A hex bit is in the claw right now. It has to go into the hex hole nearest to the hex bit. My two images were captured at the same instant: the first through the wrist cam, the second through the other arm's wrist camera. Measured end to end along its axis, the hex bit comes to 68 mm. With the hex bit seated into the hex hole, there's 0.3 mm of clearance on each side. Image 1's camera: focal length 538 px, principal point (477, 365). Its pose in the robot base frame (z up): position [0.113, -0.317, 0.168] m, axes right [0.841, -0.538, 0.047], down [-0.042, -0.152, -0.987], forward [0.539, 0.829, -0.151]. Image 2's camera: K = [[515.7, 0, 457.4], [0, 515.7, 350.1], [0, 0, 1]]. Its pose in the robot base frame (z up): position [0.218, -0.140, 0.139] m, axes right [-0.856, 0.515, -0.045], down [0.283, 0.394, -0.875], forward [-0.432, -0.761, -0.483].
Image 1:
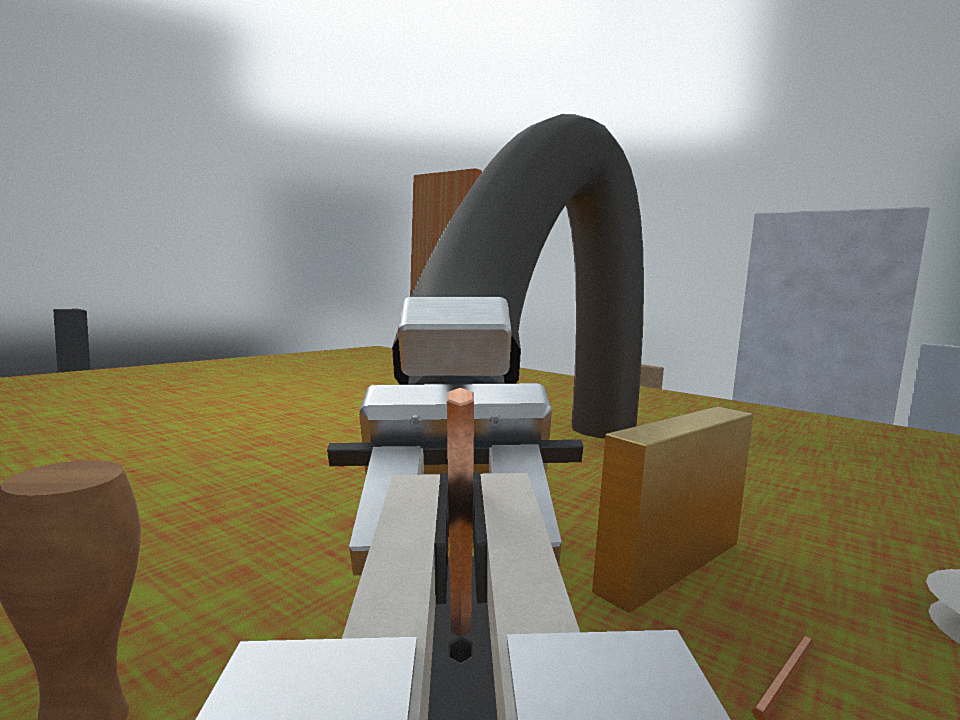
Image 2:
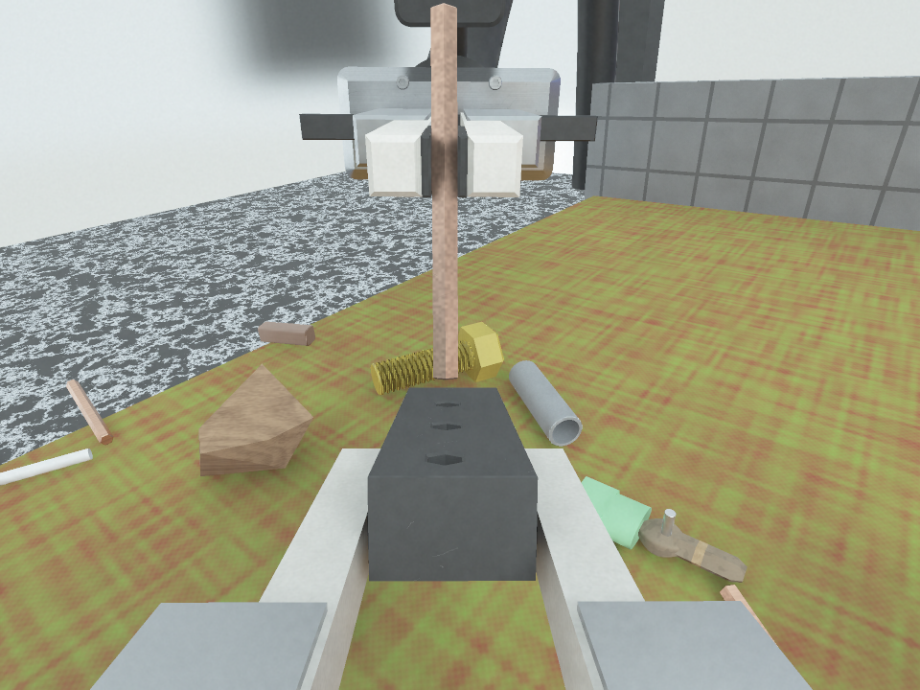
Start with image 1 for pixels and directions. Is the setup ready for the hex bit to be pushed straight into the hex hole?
Yes. It's lined up and straight, so guide it straight in.
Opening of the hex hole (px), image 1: (460, 649)
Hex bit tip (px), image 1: (460, 627)
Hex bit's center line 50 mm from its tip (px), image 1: (460, 472)
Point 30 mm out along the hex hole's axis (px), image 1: (459, 571)
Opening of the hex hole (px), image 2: (446, 425)
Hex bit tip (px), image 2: (445, 377)
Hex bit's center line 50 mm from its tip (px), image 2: (444, 114)
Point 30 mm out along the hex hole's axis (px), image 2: (446, 273)
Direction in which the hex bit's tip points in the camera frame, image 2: [0.00, 0.99, 0.11]
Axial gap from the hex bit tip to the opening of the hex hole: 9.6 mm
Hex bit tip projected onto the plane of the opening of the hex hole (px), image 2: (445, 425)
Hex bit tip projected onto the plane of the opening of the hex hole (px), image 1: (461, 650)
